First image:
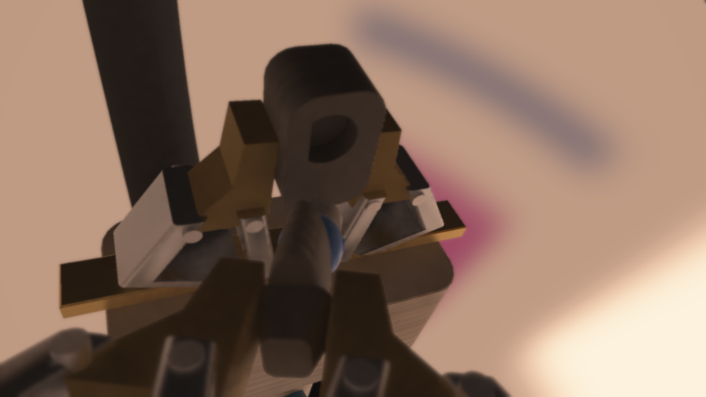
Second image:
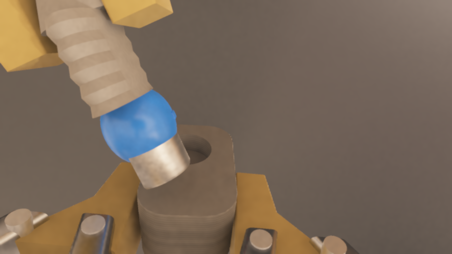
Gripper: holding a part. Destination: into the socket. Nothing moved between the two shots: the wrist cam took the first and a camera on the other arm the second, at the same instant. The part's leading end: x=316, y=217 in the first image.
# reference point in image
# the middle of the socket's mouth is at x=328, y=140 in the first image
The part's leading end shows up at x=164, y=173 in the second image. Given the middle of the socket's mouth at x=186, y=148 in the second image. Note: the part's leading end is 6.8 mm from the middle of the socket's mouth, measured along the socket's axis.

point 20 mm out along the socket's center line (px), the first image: x=363, y=206
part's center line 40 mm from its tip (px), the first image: x=289, y=347
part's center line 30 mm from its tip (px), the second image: x=95, y=38
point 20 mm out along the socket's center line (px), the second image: x=187, y=81
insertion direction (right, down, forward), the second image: [-0.08, 0.84, 0.54]
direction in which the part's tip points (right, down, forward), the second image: [0.39, 0.89, 0.24]
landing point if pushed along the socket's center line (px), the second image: x=165, y=196
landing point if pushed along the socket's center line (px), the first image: x=308, y=197
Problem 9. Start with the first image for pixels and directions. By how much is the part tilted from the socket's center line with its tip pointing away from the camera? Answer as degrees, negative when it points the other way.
27.5
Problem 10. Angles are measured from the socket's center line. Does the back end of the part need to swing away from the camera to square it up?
Yes
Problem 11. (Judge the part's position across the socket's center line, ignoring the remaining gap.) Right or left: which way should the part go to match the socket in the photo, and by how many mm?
Right, 10.1 mm
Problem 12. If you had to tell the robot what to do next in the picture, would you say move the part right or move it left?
I'd say move it right.
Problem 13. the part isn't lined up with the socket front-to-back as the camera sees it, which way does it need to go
forward, toward the camera
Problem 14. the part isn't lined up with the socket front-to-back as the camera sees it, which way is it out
back, away from the camera
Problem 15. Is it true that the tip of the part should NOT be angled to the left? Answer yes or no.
no
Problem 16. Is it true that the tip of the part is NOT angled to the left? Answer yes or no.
yes
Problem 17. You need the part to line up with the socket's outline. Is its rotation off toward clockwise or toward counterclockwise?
It's off toward counterclockwise.
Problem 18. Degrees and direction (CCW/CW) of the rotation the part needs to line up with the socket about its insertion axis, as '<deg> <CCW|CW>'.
6.5 CW
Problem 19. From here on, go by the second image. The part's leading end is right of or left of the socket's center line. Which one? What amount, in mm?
left, 5.2 mm
